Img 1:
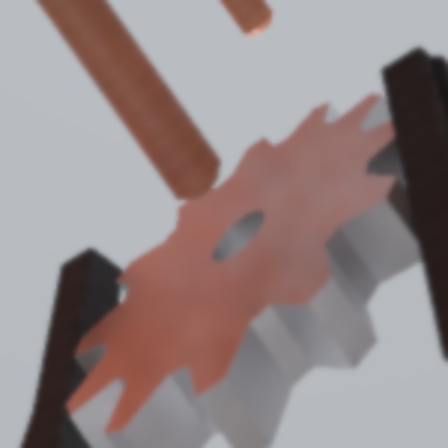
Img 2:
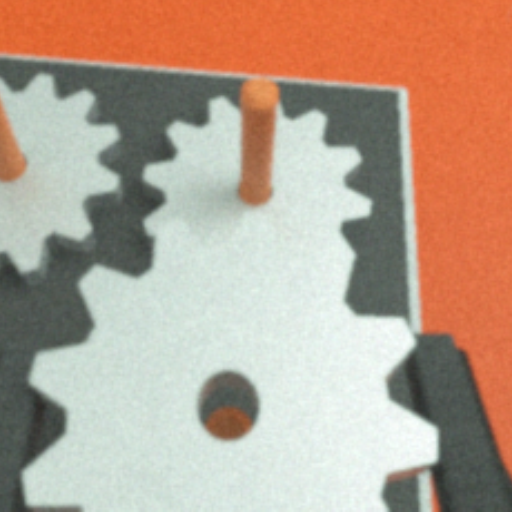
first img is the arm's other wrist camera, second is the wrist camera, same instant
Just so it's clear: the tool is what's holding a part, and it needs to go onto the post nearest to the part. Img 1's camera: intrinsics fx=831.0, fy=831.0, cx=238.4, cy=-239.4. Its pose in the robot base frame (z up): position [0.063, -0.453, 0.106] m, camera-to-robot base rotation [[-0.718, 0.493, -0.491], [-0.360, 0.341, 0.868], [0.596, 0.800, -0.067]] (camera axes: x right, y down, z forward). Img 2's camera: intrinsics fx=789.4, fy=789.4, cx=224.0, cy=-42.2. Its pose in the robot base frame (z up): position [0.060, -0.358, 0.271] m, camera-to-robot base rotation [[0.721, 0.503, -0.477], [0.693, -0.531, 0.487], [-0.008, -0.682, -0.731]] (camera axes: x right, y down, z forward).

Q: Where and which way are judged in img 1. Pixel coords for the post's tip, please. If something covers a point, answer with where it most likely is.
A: (204, 187)
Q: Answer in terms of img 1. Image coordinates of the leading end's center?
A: (238, 235)
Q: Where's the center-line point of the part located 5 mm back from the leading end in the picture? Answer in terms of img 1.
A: (261, 267)
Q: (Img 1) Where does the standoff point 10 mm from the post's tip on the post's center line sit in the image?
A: (250, 251)
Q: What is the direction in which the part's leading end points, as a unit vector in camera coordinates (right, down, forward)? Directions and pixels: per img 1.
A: [-0.60, -0.80, 0.07]
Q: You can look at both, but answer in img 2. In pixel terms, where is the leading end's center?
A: (228, 419)
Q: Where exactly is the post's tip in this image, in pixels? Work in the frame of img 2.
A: (228, 432)
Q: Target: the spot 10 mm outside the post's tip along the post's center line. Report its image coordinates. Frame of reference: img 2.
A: (228, 415)
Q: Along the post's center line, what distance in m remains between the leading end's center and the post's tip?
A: 0.007 m
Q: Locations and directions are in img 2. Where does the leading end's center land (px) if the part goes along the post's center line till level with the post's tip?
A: (228, 432)
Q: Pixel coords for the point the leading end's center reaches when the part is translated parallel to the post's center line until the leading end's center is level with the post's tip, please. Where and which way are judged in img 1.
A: (204, 187)
